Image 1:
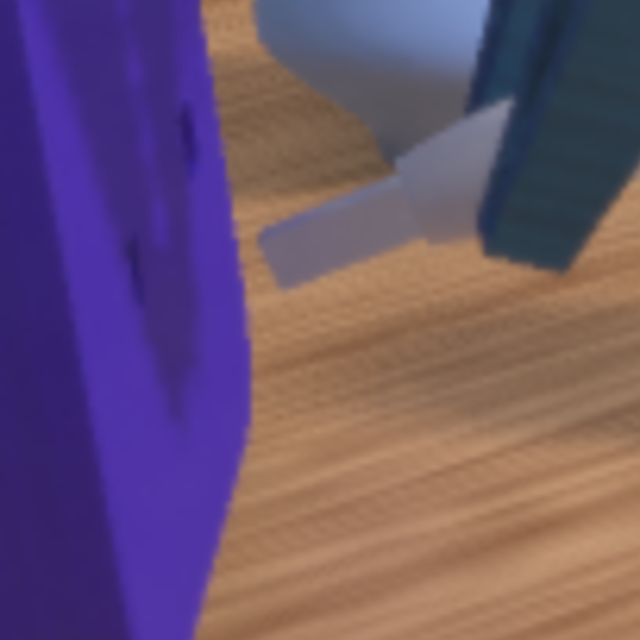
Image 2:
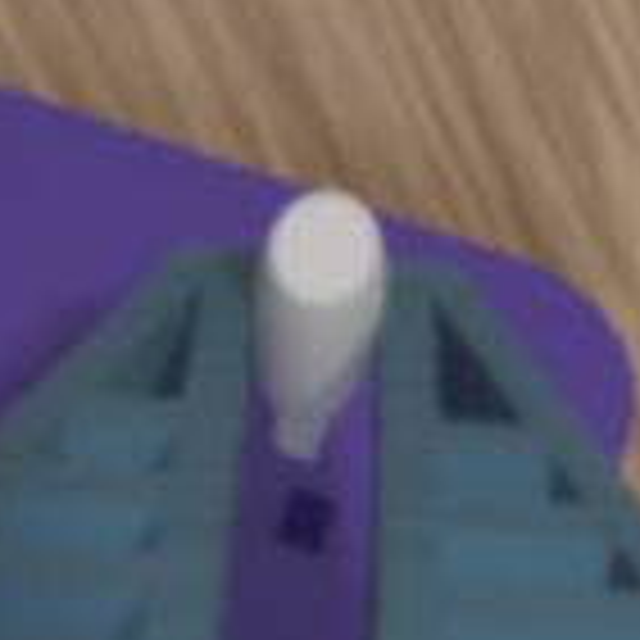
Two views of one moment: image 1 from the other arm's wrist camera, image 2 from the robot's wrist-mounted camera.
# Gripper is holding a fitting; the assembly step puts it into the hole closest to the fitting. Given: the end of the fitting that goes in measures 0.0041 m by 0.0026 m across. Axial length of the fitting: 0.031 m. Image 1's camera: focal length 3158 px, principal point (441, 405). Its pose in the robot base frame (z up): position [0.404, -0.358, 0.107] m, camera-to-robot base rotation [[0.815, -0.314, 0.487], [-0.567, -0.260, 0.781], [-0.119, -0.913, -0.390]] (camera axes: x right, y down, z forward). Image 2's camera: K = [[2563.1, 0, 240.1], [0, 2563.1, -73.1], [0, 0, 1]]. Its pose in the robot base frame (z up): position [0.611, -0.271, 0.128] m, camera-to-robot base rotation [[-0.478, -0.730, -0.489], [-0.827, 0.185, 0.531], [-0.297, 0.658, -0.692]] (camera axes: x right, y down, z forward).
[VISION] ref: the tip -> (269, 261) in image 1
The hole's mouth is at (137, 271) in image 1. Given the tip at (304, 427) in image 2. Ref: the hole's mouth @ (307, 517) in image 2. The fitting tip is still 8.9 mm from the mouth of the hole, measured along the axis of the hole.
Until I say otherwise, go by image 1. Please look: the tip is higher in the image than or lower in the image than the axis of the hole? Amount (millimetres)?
Lower, 0.1 mm
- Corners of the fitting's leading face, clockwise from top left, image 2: (295, 392), (333, 405), (313, 462), (275, 449)

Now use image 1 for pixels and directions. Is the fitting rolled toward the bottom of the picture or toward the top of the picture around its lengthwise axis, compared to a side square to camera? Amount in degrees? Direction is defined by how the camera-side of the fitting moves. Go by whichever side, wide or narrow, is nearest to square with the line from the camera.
Unclear from this view: probably between 5° up and 45° down. I'd look again from closer, or from another side.
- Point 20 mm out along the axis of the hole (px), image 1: (427, 245)

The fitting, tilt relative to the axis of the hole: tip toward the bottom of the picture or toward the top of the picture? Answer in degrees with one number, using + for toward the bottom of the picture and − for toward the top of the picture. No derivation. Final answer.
16

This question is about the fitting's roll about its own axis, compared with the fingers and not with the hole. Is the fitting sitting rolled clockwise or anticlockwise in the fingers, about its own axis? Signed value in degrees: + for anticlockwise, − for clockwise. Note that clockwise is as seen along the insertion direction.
-15
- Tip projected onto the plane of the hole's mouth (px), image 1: (143, 273)
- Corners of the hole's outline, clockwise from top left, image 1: (135, 232), (146, 295), (139, 312), (128, 248)

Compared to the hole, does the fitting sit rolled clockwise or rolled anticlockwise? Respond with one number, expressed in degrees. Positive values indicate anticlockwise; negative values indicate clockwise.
-1
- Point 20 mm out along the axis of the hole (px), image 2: (356, 348)

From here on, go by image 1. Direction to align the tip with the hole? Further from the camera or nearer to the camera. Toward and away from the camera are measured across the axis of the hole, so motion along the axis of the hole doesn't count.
Nearer

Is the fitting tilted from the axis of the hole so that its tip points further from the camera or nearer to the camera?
Further
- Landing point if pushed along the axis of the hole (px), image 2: (284, 498)
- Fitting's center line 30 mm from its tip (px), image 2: (323, 256)
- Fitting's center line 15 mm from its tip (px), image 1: (470, 181)
